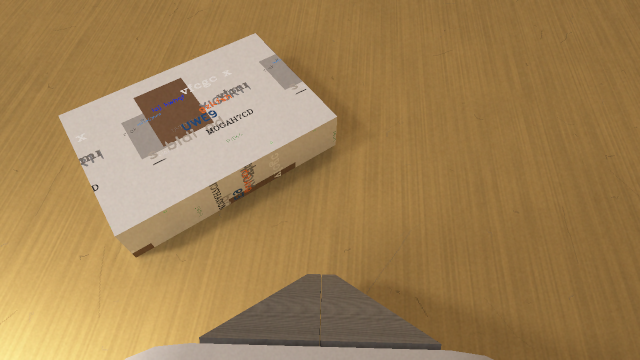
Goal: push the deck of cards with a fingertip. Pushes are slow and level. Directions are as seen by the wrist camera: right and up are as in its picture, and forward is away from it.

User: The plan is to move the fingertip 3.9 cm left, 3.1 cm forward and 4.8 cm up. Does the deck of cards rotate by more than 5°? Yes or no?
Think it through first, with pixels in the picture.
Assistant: The push goes from (321, 294) to (224, 153).
In the picture, it goes mostly up.
The center of mass is at (203, 130). Projected to the push's height, it's at (200, 124).
The push's line passes through the center of mass.
Pushing up, through the center of mass, slides it with almost no turn.
Answer: No

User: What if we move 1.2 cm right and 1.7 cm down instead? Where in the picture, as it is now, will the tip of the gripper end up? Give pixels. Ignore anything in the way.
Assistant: (358, 346)
